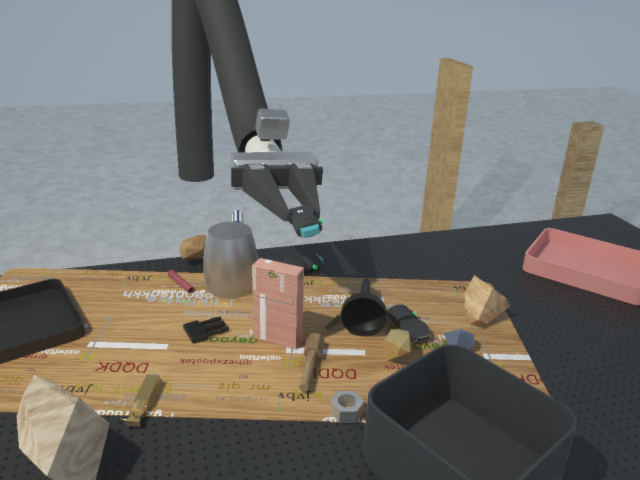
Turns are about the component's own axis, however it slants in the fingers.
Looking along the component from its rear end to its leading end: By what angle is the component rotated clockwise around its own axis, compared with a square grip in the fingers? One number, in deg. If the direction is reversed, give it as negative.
14
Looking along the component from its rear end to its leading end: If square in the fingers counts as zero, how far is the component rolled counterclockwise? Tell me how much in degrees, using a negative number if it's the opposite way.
-14
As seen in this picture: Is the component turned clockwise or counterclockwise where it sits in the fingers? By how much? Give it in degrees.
counterclockwise, 14 deg
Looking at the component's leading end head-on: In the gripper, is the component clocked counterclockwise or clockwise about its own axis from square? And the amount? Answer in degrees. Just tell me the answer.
counterclockwise, 14 deg
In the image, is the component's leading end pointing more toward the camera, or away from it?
toward
